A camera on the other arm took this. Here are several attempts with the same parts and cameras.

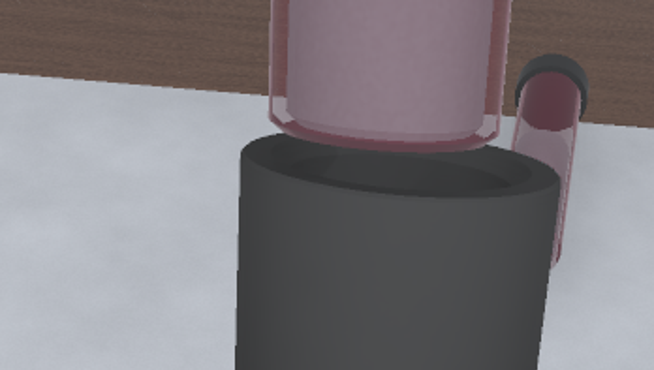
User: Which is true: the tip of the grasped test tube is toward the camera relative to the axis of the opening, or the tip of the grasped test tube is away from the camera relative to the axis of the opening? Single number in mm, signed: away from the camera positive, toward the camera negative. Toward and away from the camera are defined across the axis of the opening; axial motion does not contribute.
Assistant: -5.5
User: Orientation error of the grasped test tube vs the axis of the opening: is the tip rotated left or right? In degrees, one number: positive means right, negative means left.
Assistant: +0.9
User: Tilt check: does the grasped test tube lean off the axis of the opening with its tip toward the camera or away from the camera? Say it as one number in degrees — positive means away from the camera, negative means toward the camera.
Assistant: -1.4
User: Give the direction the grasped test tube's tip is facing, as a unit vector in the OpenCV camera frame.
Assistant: [-0.08, 0.92, 0.38]

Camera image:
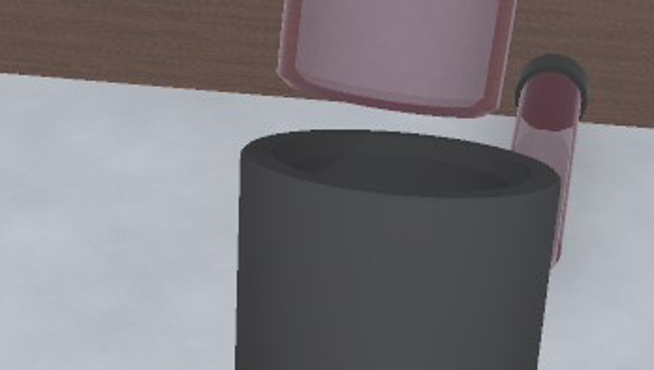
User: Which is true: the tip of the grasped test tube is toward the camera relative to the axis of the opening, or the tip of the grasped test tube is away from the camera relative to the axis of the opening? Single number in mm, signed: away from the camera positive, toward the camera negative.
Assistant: +1.1
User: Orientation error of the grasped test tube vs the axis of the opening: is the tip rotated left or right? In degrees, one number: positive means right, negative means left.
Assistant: -3.7
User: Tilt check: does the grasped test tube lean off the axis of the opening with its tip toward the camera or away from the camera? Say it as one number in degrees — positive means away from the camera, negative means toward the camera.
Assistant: -2.6
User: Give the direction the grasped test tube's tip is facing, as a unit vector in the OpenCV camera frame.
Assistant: [-0.15, 0.92, 0.36]

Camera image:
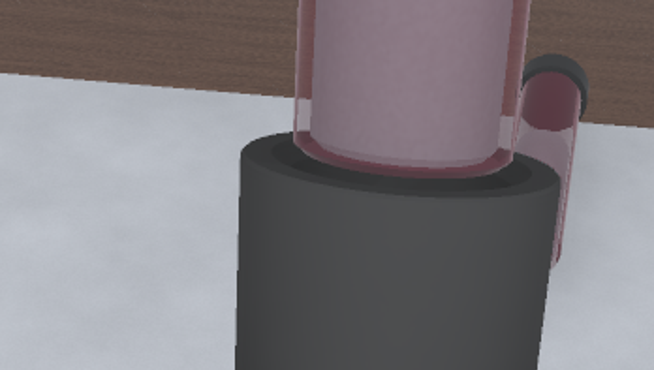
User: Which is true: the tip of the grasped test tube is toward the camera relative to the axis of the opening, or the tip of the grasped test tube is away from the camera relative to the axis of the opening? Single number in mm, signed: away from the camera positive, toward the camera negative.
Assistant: 0.0
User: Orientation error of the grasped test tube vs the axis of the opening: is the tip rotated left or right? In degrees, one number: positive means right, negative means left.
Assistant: 0.0
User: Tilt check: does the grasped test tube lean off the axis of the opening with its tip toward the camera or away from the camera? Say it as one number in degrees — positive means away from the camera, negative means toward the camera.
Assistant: 0.0
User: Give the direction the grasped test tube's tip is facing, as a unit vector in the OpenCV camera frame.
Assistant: [-0.09, 0.91, 0.41]

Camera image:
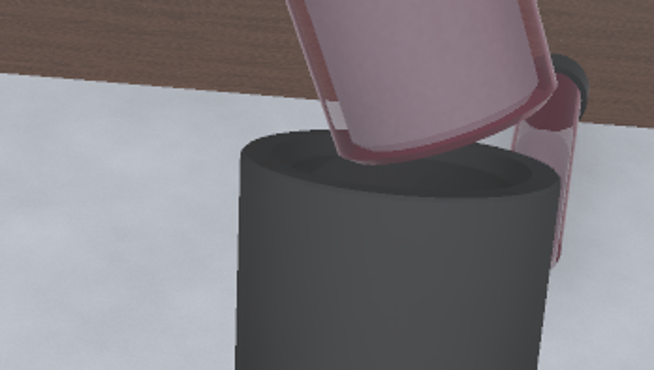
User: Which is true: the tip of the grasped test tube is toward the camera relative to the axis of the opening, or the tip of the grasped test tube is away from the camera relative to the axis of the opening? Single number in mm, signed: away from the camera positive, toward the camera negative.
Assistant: -3.8
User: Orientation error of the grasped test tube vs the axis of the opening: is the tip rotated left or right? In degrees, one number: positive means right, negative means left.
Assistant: +22.0
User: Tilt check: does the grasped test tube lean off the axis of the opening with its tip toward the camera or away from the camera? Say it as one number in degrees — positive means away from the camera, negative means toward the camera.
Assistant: +3.7
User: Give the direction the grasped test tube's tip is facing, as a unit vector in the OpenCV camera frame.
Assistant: [0.29, 0.85, 0.44]

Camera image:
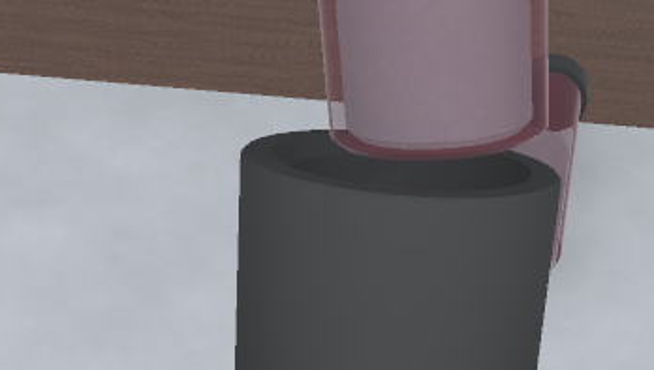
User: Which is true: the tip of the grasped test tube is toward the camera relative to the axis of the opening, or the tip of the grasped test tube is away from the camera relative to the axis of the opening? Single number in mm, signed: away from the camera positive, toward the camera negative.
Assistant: +2.0
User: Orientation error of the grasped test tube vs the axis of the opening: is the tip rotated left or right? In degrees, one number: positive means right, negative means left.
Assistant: +8.1
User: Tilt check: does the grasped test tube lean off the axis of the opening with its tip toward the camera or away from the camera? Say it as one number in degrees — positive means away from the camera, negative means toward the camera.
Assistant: +2.9
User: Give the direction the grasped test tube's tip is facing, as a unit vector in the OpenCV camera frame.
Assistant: [0.05, 0.89, 0.45]

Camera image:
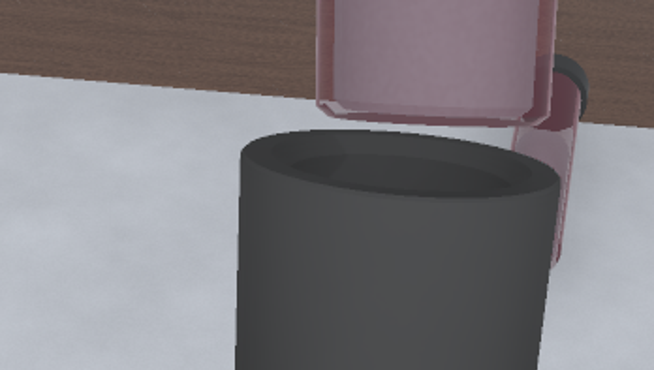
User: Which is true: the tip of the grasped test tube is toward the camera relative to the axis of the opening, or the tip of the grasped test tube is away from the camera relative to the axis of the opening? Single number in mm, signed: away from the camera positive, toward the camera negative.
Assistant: -6.7
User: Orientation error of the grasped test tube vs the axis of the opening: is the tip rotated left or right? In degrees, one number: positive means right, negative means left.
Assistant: +2.7
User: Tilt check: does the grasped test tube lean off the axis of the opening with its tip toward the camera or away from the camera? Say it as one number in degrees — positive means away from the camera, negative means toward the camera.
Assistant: -6.5
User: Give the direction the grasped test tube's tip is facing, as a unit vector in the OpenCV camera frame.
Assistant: [-0.04, 0.95, 0.30]

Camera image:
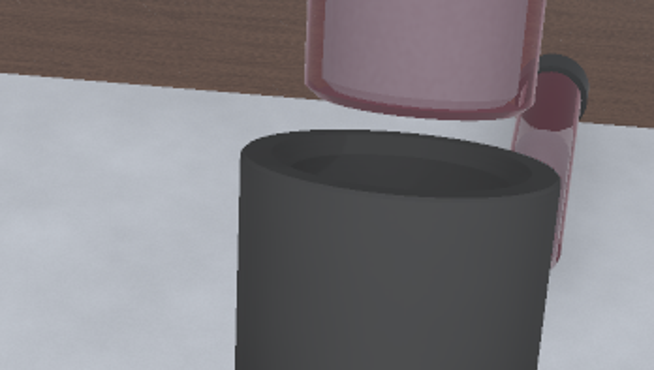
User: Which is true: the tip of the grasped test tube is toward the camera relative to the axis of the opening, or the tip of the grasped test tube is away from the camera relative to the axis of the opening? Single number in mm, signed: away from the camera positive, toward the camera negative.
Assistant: -3.6
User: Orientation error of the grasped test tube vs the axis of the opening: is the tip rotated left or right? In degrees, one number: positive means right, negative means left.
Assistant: 0.0
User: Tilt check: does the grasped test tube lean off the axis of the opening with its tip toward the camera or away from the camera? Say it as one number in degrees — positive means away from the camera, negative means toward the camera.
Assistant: 0.0
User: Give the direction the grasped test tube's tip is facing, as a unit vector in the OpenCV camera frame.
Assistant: [-0.09, 0.91, 0.41]

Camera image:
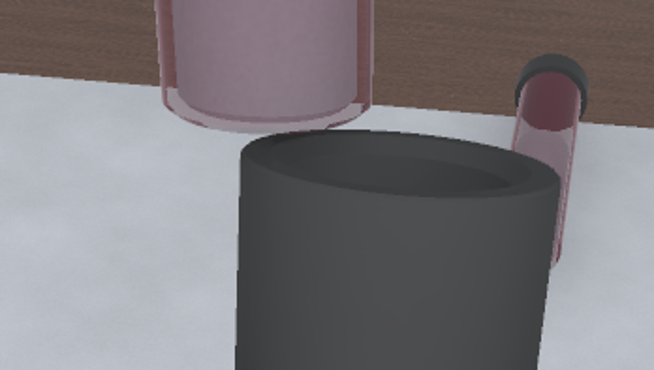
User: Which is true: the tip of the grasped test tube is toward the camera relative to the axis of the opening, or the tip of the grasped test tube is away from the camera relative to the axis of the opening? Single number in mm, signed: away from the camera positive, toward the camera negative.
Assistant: +12.4
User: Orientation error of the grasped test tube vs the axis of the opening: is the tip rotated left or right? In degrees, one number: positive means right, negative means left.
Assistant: +3.3
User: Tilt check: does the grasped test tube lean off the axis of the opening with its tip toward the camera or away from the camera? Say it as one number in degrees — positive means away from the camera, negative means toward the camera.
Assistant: +6.1
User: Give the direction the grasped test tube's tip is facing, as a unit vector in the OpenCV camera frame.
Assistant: [-0.04, 0.86, 0.51]
